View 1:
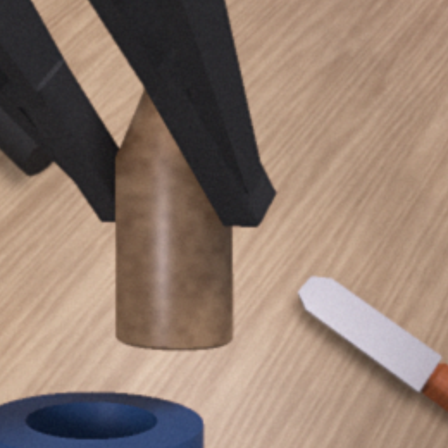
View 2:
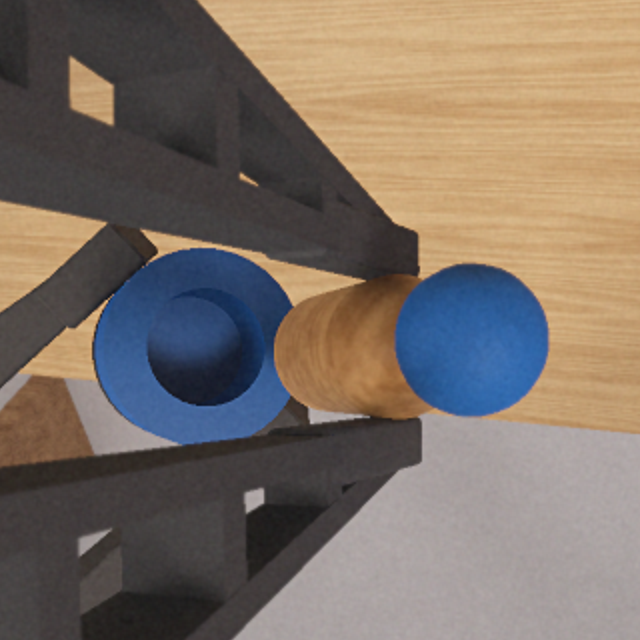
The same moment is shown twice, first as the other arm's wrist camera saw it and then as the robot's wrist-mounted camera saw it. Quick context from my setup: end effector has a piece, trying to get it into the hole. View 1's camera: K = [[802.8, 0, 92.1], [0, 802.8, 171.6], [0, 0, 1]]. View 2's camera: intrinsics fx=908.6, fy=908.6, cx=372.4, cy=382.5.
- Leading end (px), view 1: (173, 339)
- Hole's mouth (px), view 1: (91, 419)
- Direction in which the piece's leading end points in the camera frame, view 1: [0.00, 1.00, -0.02]
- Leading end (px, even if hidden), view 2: (329, 352)
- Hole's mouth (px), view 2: (207, 347)
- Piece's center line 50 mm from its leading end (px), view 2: (488, 338)
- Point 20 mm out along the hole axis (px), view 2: (235, 342)
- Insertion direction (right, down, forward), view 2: [-0.36, 0.00, 0.93]
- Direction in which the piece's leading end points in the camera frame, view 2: [-0.36, 0.00, 0.93]
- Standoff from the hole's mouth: 9 mm
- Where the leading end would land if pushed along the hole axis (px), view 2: (312, 354)
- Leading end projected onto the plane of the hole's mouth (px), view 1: (173, 397)
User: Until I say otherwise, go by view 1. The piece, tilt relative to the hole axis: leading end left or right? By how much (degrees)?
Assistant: 0.0 degrees
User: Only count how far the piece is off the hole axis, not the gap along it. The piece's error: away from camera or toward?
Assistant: Away from the camera.
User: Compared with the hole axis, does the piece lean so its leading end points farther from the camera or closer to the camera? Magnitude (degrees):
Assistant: 0.0 degrees
